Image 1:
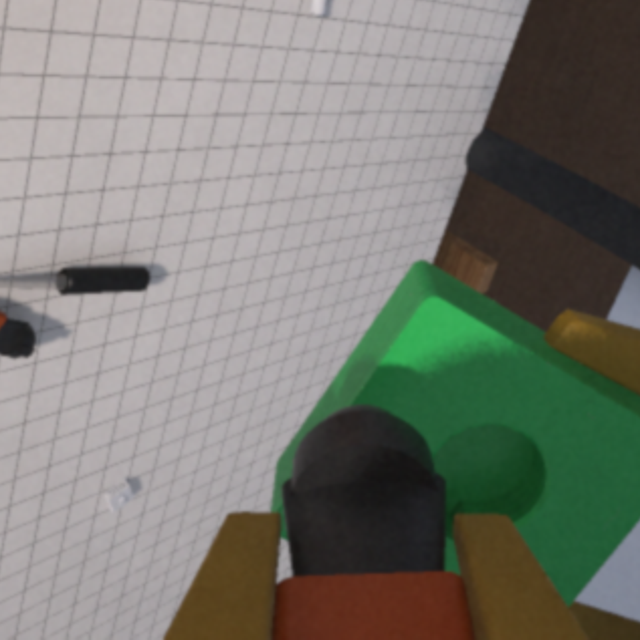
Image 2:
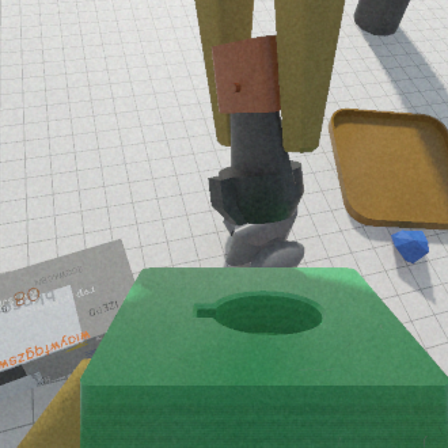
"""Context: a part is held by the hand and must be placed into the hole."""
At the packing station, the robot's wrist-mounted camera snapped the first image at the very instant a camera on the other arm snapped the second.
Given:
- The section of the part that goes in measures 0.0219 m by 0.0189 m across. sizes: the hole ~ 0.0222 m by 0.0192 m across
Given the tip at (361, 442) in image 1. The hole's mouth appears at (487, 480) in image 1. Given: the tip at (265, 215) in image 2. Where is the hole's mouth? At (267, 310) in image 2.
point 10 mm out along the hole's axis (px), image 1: (501, 523)
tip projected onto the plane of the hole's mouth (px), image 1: (358, 397)

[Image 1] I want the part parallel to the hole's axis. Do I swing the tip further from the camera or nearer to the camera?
further

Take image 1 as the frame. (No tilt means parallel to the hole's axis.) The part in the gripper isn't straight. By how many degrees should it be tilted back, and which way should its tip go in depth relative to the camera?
8.0°, tip away from the camera
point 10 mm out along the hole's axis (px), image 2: (267, 254)
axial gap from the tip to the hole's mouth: 12.1 mm
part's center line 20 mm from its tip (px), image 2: (255, 128)
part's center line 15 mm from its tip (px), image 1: (366, 529)

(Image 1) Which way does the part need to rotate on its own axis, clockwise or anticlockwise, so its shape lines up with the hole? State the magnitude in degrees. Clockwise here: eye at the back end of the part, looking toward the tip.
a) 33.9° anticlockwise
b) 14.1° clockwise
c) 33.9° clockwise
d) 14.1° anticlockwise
c

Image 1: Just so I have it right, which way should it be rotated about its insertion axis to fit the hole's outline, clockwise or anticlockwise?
Clockwise

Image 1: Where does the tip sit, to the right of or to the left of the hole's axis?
left

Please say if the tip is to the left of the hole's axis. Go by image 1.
yes

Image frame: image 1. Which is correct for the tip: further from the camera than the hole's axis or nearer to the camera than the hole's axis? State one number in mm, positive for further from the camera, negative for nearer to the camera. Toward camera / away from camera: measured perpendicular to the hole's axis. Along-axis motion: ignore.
-18.8
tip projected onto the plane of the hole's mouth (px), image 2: (265, 268)

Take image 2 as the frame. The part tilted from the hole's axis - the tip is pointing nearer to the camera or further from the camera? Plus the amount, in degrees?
5.1° further

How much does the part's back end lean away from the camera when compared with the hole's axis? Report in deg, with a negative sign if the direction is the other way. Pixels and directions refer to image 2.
-5.1

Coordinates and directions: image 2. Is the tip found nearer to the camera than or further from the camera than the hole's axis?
further

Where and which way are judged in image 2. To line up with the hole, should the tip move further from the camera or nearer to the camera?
nearer
